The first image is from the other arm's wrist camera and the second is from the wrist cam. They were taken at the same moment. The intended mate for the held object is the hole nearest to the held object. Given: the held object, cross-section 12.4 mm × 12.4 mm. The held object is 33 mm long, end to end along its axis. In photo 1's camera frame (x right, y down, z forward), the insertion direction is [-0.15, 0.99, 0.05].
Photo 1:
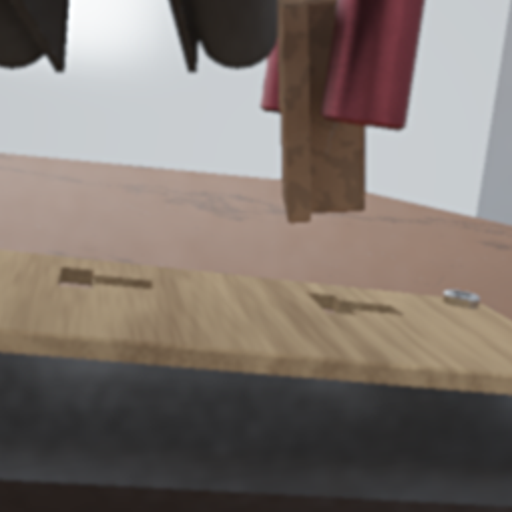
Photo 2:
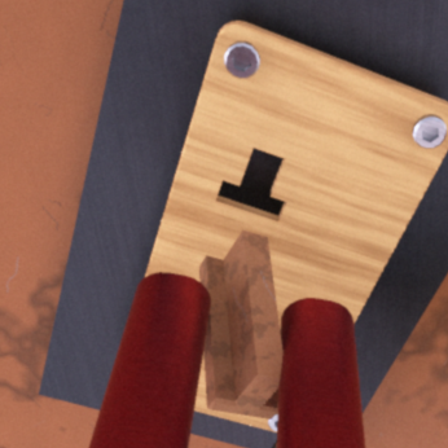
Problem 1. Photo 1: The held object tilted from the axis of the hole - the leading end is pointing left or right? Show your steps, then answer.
Leading end at [324, 208]
30 mm back along its center line: [321, 17]
If it were straight, that would be at [352, 18]
The difference has a component of 28.8 px left
At about 6.62 px/mm, that's 28.8 / 6.62 = 4.4 mm
Its back end leans asin(4.4 / 30) = 8° that way, so its leading end points right
Answer: right
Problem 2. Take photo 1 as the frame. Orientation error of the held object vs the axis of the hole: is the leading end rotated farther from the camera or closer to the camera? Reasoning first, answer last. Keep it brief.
If it were straight, the held object would be seen about 85° from end-on
It's seen about 70° from end-on
Its back end leans 85 - 70 = 15° closer to the camera, so its leading end points farther from the camera
Answer: farther
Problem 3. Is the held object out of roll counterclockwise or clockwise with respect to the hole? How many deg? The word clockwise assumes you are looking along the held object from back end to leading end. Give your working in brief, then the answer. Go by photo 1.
Across its leading end, its midline runs from [288, 210] to [359, 206]
Matched to the hole, that would run from [288, 212] to [359, 205]
So it's rolled about 7° clockwise
Answer: clockwise, 7°
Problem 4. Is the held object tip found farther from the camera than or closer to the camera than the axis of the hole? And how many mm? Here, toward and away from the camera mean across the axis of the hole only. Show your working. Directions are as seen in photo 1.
Photo 1: leading end at [324, 208], hole at [356, 306]
Photo 2: leading end at [241, 252], hole at [258, 183]
Let g be the gap along the axis, d the offset away from photo 1's camera, and s the offset to the right in photo 1
s ≈ -7.4 mm
In photo 1 it looks 14.1 mm out along the axis: 0.98 g + 0.19 d = 14.1
In photo 2 it looks -2.0 mm across the axis (right is positive): -0.86 d + 0.51 s = -2.0
Solving: g = 14.8 mm, d = -2.1 mm
Answer: closer, 2.1 mm
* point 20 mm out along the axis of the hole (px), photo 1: [376, 182]
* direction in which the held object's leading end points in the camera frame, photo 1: [0.02, 0.95, 0.30]
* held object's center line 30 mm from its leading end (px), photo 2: [254, 383]
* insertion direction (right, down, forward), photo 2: [0.00, -0.63, 0.78]
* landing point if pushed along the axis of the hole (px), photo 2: [245, 214]
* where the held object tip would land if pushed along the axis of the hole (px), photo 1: [310, 301]
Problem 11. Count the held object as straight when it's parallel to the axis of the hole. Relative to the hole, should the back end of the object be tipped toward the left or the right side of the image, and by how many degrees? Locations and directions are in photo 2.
Toward the left side, 9 degrees
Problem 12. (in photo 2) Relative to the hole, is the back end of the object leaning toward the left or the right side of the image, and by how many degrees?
Toward the right side, 9 degrees
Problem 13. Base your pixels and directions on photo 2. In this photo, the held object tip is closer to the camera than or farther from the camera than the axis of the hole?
farther
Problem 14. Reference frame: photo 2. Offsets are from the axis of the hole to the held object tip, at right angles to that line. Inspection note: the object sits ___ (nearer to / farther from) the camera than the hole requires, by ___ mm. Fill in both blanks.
Farther from, 7.5 mm
